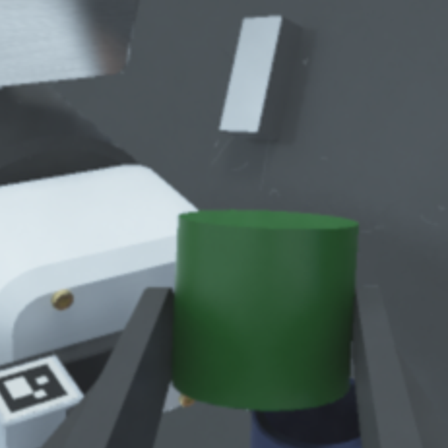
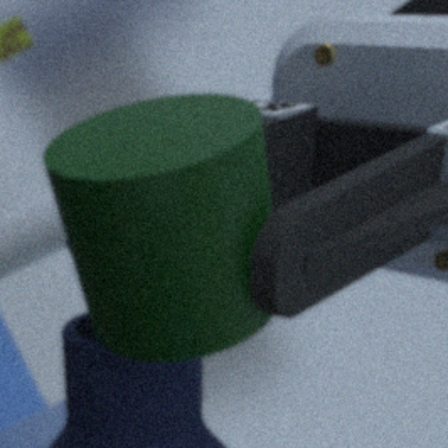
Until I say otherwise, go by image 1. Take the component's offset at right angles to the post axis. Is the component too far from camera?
No

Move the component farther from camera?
Yes

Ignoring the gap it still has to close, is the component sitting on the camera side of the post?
Yes

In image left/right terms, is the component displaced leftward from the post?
Yes

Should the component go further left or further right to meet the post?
right

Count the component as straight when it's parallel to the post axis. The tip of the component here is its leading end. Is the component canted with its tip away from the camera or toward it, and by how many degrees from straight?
Tip toward the camera, 18°
